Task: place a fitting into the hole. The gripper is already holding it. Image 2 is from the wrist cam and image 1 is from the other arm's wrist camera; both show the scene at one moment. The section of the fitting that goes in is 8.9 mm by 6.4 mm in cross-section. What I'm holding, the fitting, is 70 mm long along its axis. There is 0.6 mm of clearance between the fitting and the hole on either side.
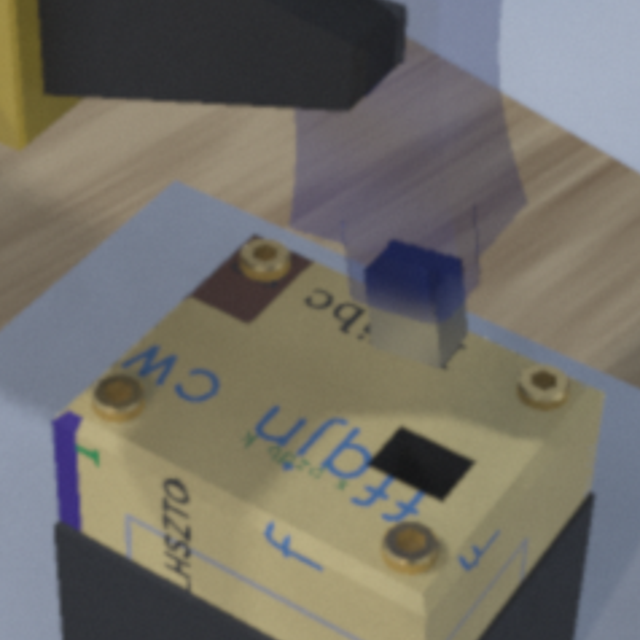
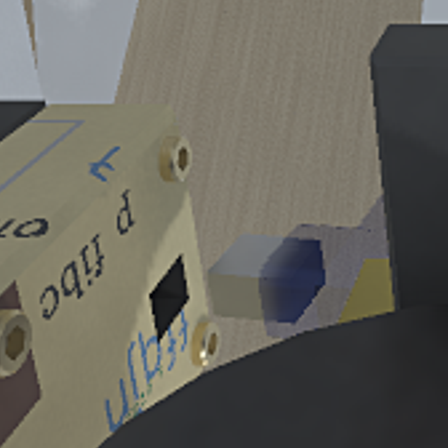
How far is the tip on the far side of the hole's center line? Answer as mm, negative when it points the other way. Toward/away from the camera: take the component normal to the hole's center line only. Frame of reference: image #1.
8
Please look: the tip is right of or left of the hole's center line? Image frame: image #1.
Left
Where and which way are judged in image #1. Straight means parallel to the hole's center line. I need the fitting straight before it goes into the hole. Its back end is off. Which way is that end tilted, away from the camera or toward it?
Away from the camera.
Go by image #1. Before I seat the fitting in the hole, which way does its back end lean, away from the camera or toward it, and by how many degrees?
Away from the camera, by 4 degrees.
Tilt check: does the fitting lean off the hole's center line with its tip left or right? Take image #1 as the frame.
Right
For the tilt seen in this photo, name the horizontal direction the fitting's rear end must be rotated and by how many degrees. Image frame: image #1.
Right, 7°
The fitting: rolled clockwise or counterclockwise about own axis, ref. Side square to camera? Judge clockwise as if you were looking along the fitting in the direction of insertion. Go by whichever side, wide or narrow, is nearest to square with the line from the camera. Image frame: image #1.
Clockwise
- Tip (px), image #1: (420, 342)
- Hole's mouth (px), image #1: (421, 463)
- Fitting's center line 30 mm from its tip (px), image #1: (399, 118)
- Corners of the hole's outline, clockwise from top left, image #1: (400, 424), (476, 461), (442, 503), (365, 464)
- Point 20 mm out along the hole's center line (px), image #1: (431, 331)
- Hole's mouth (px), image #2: (170, 297)
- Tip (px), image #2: (227, 273)
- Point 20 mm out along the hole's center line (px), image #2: (318, 297)
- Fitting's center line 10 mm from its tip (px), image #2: (301, 280)
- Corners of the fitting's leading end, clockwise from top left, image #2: (240, 235), (246, 274), (213, 313), (205, 272)
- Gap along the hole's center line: 10 mm
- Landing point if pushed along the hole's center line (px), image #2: (145, 273)
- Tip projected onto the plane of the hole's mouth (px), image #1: (415, 409)
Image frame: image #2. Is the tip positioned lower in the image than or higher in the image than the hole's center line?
Higher
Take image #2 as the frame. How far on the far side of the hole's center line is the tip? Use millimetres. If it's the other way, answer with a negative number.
-8
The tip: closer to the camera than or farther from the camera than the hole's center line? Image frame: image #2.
Closer
